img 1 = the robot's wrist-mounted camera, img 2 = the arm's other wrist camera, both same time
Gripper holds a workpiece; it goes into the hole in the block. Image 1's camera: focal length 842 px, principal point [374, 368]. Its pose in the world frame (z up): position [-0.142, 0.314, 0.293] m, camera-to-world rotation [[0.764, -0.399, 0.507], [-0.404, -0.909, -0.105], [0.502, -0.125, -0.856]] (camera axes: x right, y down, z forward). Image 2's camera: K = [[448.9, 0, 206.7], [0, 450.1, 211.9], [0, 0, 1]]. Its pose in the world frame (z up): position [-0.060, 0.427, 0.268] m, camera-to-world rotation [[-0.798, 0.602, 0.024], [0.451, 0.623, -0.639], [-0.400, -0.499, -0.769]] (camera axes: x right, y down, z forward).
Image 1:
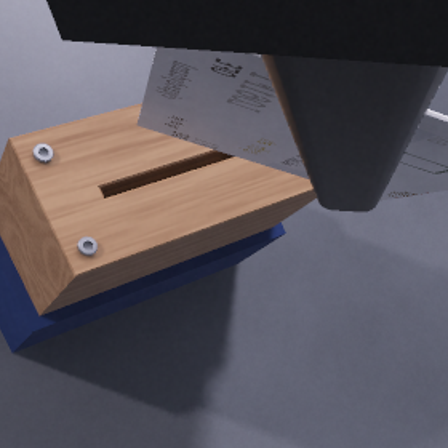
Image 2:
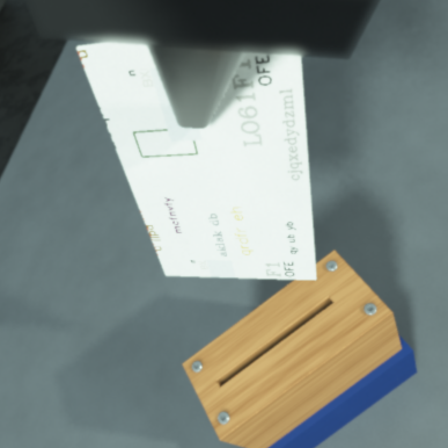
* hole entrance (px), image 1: [204, 160]
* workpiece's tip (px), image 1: [263, 163]
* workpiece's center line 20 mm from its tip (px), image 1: [281, 153]
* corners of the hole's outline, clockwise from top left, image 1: [99, 187], [291, 127], [296, 136], [105, 198]
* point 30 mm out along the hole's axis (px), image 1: [248, 115]
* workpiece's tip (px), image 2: [237, 277]
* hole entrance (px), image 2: [274, 341]
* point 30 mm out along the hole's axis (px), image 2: [249, 317]
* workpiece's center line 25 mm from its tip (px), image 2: [225, 225]
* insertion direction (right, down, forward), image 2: [0.40, 0.50, 0.77]
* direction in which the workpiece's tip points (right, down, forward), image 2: [0.20, 0.75, 0.63]
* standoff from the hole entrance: 35.9 mm
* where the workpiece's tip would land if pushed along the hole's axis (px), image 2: [267, 310]
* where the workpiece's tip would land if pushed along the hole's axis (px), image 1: [208, 210]
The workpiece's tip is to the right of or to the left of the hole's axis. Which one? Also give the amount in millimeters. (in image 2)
left, 1.7 mm
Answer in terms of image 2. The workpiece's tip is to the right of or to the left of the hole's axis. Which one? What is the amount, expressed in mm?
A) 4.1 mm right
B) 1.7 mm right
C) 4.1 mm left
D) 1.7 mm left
D
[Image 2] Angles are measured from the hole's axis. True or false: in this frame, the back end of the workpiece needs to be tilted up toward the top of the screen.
False
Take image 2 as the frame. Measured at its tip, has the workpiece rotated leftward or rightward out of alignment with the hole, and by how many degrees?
Leftward, 11°
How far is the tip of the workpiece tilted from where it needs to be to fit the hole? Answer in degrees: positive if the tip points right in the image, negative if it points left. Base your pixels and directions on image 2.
-11°
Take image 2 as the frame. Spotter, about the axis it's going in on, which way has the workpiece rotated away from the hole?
Clockwise
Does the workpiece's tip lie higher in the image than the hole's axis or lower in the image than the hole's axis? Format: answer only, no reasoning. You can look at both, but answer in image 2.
higher
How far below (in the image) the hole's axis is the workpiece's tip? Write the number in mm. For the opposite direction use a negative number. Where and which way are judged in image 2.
-13.0
